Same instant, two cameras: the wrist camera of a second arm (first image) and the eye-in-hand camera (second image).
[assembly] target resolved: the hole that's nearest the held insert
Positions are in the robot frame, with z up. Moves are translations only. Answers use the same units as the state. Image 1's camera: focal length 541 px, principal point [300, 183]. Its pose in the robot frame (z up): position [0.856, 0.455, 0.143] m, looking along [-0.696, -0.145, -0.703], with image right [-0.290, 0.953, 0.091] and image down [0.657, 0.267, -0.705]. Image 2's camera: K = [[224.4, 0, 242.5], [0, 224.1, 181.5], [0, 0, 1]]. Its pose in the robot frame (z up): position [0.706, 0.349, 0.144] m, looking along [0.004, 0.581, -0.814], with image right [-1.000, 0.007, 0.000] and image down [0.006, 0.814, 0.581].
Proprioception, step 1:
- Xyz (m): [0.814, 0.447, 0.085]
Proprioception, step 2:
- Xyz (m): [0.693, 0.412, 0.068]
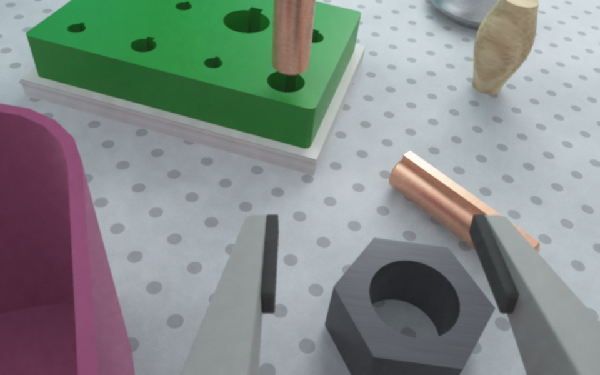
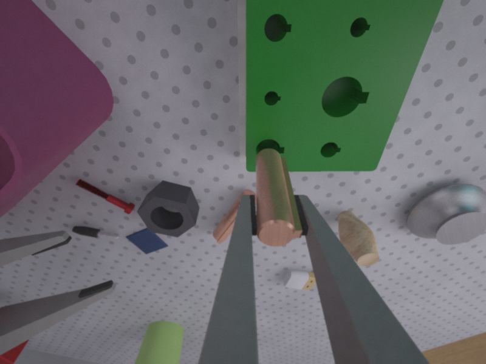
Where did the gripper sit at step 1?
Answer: [0.814, 0.447, 0.085]

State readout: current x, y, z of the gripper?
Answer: [0.693, 0.412, 0.068]

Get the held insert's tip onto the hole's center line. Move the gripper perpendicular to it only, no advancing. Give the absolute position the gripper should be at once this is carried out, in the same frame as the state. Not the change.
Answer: [0.692, 0.411, 0.068]
